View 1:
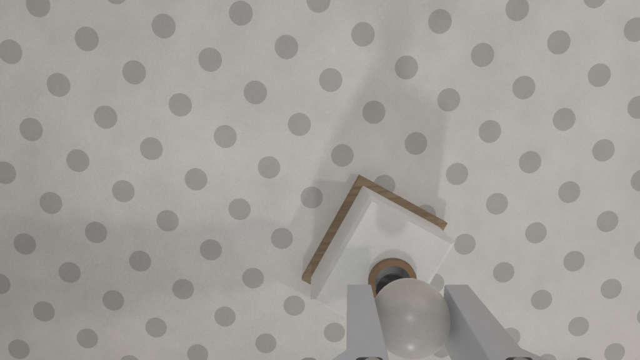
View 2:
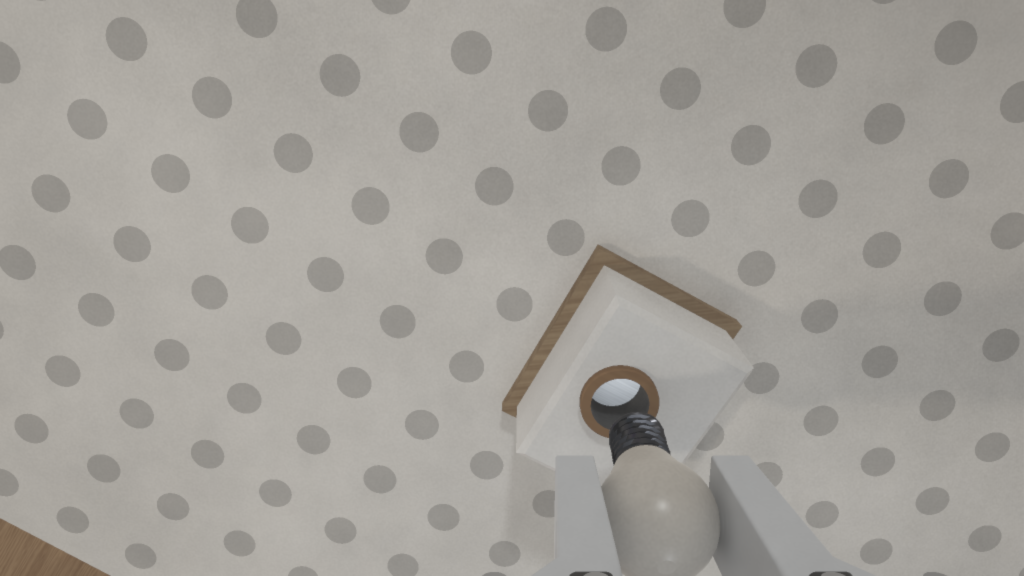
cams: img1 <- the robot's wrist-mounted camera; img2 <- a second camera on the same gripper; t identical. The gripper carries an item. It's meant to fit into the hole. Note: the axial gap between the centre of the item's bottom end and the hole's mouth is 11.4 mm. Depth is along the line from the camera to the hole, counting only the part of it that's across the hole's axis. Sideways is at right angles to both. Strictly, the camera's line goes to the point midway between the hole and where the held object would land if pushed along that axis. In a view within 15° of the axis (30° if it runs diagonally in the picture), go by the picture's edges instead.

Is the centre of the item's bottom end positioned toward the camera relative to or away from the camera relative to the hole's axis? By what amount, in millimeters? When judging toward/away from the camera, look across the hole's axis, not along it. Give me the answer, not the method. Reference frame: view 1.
Toward, 2.6 mm
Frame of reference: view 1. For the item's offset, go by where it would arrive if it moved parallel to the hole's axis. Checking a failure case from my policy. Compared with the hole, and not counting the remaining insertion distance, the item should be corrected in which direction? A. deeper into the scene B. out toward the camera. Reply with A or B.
A
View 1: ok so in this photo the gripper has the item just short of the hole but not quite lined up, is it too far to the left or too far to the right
too far to the left
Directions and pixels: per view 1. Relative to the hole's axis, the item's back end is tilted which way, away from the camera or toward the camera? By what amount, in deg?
Toward, 4 degrees
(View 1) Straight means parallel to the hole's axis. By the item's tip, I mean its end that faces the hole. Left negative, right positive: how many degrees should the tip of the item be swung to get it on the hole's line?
3°
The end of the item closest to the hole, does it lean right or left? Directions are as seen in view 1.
It leans left.
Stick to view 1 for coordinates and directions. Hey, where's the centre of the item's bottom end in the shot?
x=392, y=289
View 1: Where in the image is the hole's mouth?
x=393, y=283
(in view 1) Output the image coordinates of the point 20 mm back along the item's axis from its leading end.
x=403, y=307
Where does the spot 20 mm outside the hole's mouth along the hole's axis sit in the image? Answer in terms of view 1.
x=402, y=303
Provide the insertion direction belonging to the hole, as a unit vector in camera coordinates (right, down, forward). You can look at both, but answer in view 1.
[-0.01, -0.16, 0.99]
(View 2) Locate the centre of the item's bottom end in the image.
x=635, y=433
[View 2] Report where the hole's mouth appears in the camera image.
x=620, y=405
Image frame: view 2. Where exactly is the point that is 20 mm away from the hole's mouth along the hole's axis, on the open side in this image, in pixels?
x=631, y=446
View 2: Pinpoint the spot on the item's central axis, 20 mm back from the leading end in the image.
x=648, y=487
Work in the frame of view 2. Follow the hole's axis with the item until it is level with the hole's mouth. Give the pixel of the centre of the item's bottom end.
x=628, y=411
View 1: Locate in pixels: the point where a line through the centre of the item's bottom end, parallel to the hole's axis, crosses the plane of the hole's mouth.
x=387, y=279
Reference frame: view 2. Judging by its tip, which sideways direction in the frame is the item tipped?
Right
